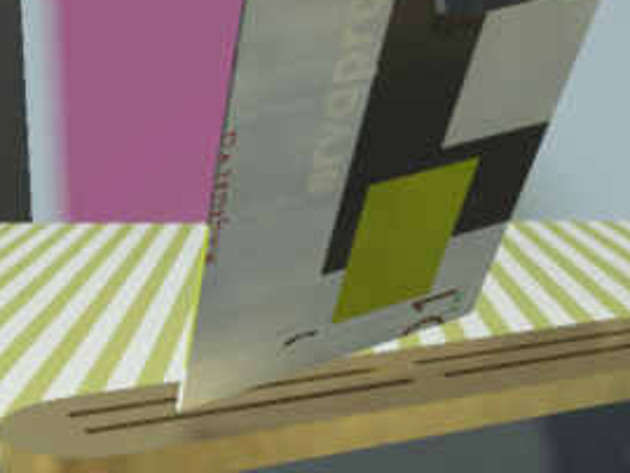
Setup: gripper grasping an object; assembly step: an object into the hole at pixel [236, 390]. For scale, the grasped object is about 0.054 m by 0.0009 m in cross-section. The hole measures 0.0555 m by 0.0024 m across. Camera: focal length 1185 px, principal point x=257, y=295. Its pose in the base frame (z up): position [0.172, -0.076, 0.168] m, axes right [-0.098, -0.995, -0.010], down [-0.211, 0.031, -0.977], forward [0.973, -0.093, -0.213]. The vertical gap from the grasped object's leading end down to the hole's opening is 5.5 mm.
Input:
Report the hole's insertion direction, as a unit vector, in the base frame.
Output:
[0.00, 0.00, -1.00]

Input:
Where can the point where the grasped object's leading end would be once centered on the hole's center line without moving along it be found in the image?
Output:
x=236, y=356

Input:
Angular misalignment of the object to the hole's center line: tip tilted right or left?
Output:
left

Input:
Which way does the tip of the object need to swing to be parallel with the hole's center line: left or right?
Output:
right

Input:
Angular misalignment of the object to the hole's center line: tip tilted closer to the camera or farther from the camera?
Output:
farther

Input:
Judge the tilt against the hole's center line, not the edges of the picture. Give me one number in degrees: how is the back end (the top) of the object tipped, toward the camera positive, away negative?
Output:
+34°

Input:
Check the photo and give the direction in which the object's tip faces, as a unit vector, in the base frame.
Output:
[0.56, 0.10, -0.82]

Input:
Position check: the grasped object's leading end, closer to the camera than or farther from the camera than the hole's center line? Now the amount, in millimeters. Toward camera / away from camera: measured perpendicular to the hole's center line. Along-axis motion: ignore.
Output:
1.7 mm closer

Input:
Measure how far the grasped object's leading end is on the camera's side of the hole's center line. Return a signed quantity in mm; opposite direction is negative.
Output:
1.7

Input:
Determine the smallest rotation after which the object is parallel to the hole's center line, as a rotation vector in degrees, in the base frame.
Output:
[-6, 34, 0]

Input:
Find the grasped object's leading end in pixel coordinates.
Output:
x=332, y=358

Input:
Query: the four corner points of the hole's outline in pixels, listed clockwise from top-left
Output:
x=66, y=413, x=381, y=366, x=389, y=369, x=70, y=417

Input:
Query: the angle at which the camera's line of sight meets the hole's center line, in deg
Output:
73

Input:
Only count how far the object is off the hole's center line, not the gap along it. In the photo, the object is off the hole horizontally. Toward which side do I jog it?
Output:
The left side

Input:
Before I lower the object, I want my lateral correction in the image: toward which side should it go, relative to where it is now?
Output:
The left.

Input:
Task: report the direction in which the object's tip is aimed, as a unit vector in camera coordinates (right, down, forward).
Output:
[-0.15, 0.68, 0.71]

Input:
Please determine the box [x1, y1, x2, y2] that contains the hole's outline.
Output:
[66, 366, 389, 417]

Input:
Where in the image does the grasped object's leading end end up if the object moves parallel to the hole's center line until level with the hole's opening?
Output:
x=332, y=392

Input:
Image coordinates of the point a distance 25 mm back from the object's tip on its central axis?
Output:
x=367, y=244

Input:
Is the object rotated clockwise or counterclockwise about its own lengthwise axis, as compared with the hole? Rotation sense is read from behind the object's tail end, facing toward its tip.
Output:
counterclockwise
